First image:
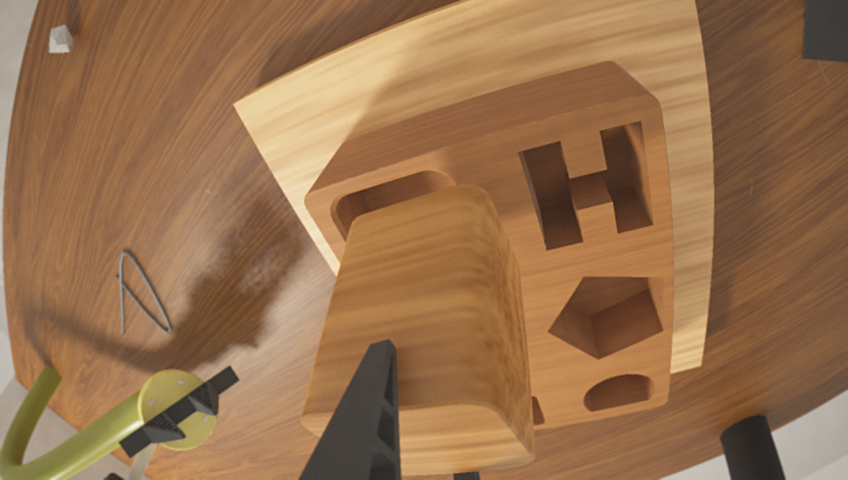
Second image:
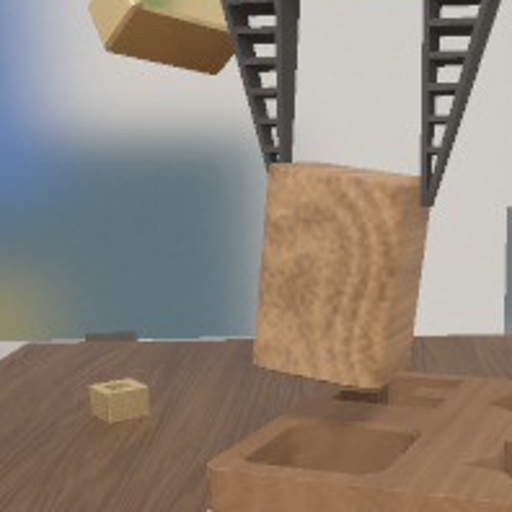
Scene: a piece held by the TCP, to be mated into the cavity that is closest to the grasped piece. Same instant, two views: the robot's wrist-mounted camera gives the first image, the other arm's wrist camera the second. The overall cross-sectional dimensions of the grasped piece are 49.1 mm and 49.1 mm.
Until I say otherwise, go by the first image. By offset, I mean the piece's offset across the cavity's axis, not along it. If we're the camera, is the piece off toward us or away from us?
toward us

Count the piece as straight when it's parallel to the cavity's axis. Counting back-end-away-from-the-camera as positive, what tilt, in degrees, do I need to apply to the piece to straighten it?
-6.4 degrees

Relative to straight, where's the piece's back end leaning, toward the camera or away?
It's leaning away from the camera.

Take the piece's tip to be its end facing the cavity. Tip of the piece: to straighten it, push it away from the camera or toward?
Away

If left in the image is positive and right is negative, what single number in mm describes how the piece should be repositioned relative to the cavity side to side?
+12 mm

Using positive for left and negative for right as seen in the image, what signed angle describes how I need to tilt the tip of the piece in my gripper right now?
-4.5°

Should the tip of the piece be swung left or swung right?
It should be swung right.

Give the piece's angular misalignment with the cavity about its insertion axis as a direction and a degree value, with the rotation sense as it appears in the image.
anticlockwise 1.6 deg

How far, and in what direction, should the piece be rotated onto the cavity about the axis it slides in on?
1.6 degrees clockwise

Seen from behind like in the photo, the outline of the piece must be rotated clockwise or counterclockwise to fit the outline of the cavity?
clockwise
